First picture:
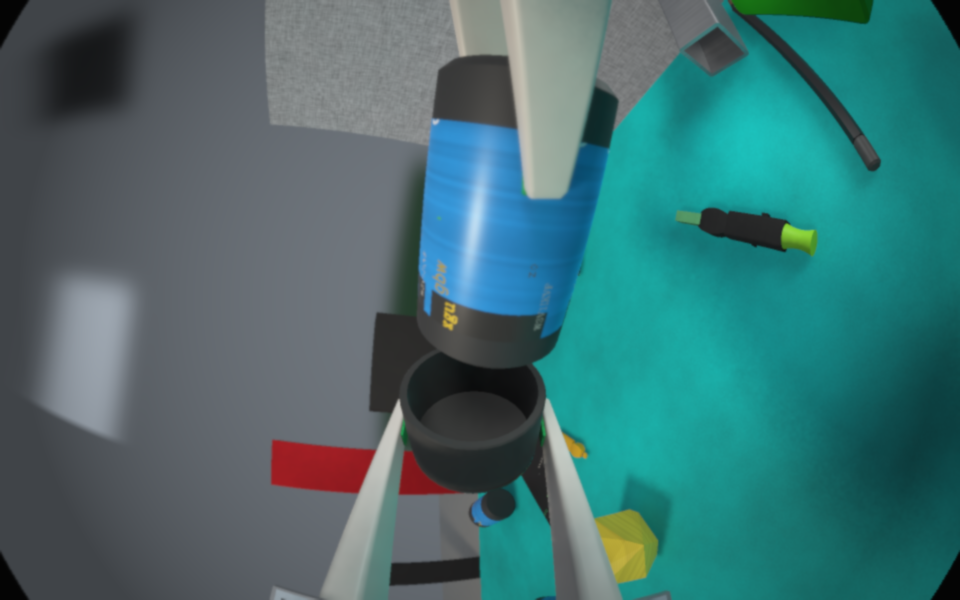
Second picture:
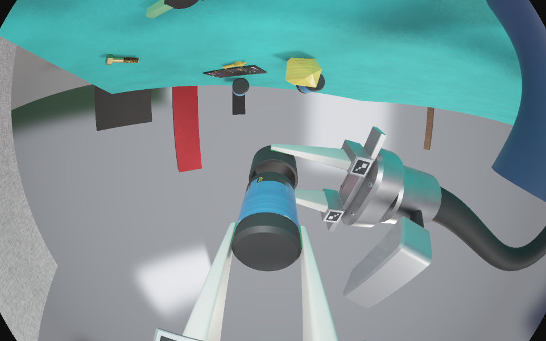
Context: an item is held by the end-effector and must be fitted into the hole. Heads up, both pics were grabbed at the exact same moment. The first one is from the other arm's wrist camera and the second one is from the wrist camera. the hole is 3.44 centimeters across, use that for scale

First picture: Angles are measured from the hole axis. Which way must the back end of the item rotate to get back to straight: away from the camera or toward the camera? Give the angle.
Toward the camera, 1.5°

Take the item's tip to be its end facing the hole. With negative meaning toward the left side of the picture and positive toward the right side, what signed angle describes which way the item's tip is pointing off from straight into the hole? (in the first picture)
-7.6°

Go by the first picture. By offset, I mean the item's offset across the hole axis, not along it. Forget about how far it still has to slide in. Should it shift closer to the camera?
Yes

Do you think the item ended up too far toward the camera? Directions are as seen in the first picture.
No

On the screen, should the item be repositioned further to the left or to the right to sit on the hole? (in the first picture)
It should be repositioned further to the left.
